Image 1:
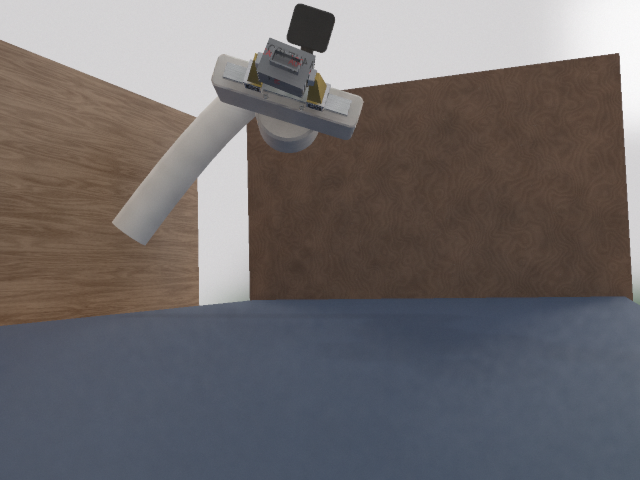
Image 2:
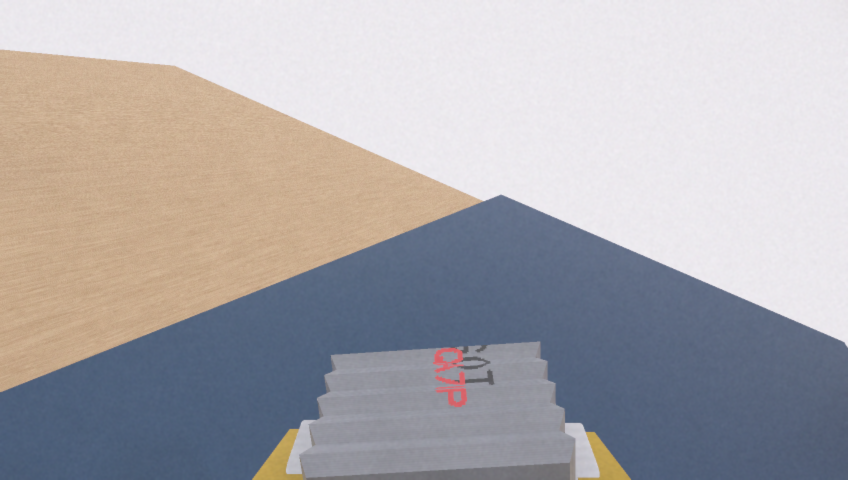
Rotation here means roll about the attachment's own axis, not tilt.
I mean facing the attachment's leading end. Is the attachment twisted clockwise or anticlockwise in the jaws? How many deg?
clockwise, 4°
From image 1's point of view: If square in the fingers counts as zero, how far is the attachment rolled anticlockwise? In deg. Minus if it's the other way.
-4
